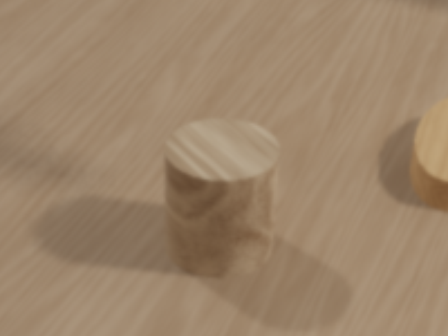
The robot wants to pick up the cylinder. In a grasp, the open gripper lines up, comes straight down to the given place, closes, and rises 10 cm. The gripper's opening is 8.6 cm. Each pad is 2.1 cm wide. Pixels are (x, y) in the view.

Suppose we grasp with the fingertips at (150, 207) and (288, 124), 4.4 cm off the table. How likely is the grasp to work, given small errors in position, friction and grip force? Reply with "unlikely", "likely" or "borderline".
likely
